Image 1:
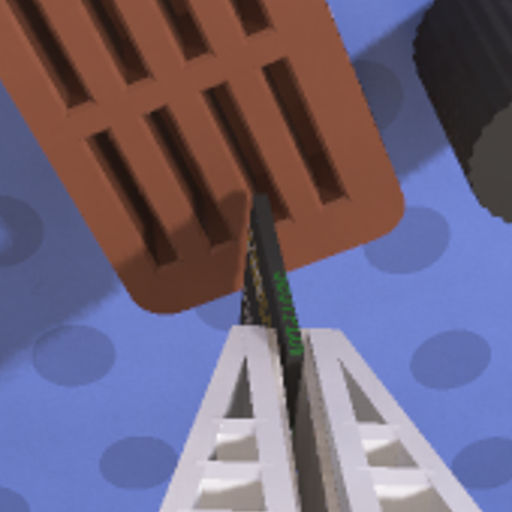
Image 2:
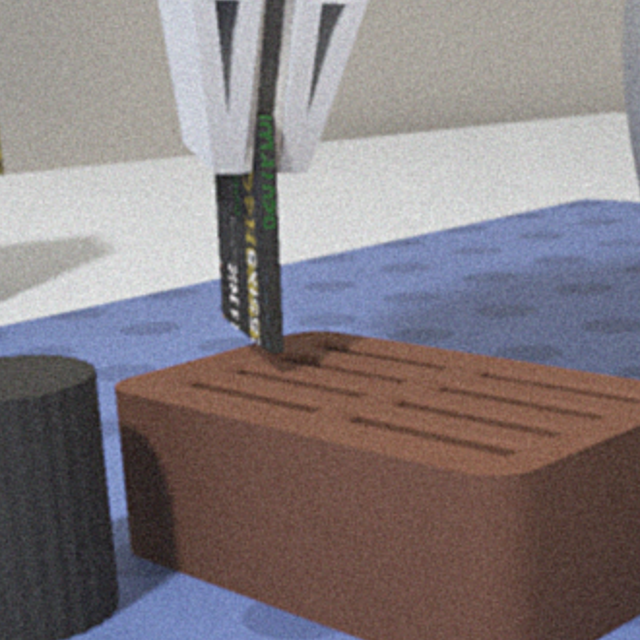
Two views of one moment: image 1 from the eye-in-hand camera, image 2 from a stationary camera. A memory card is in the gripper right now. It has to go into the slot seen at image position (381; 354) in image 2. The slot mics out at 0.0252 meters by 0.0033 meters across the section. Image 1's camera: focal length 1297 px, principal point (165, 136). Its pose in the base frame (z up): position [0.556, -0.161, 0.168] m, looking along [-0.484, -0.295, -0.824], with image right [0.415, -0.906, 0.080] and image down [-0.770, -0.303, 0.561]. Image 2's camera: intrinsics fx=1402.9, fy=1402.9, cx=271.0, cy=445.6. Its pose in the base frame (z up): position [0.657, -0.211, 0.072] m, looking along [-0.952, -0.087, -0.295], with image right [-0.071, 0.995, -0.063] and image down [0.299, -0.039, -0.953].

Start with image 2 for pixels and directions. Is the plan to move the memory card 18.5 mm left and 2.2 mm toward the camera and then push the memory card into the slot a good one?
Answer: Not yet. That move goes the wrong way. Turn the memory card 26 degrees counterclockwise, as seen from its rear end. Move the memory card 18.5 mm right and 2.2 mm toward the camera. Then guide it straight in.
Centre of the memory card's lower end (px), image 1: (252, 263)
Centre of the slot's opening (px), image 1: (134, 204)
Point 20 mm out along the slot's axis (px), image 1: (143, 300)
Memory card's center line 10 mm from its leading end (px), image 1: (261, 309)
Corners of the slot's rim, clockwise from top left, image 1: (84, 141), (107, 132), (179, 262), (158, 270)
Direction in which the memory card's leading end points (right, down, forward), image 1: [-0.07, -0.53, 0.84]
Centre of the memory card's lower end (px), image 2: (251, 334)
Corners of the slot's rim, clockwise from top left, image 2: (311, 345), (326, 341), (456, 363), (441, 368)
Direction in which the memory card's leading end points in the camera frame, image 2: [0.04, 0.95, 0.32]
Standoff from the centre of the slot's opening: 3.5 mm
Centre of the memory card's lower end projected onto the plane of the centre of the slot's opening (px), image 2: (253, 358)
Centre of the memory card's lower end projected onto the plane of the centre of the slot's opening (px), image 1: (249, 247)
